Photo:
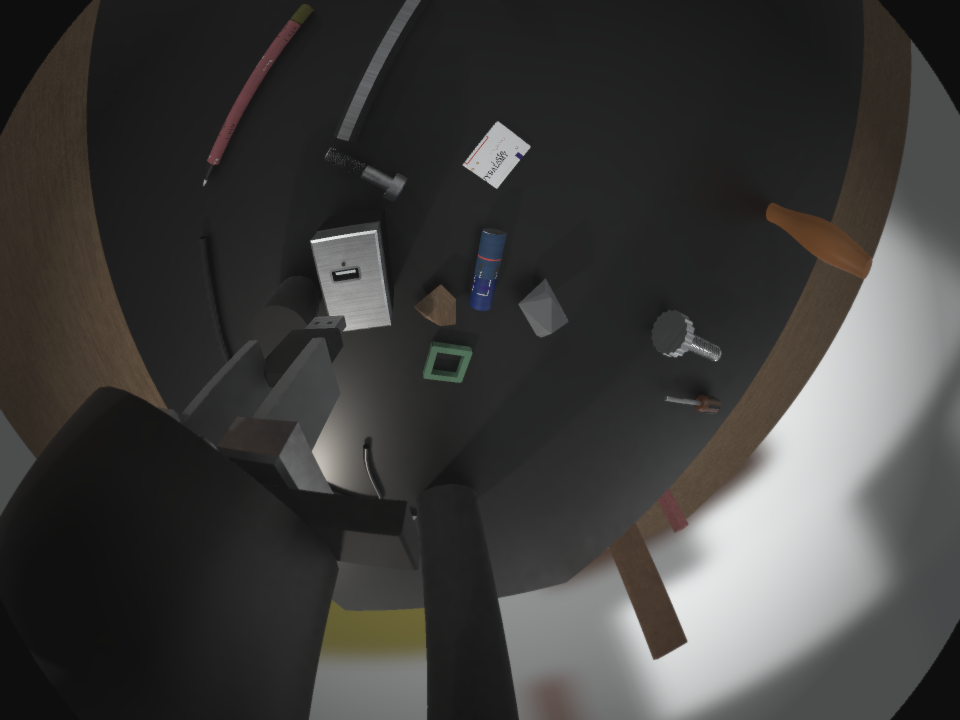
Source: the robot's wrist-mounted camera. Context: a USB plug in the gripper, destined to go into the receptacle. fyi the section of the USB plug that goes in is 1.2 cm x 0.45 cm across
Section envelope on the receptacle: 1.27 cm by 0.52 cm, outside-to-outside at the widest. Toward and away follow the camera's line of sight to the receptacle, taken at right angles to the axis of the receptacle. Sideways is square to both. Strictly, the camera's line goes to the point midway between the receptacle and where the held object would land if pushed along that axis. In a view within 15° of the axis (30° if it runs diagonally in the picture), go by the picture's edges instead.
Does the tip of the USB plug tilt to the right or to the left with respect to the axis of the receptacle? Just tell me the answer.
Right
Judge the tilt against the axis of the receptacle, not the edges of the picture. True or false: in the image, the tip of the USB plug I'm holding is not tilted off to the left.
True
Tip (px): (330, 321)
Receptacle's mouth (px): (345, 274)
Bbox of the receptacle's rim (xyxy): [331, 267, 359, 281]
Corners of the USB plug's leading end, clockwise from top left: (315, 316), (344, 315), (346, 326), (317, 327)
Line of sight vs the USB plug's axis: 36°
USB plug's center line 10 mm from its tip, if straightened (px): (325, 337)
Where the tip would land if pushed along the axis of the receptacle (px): (347, 274)
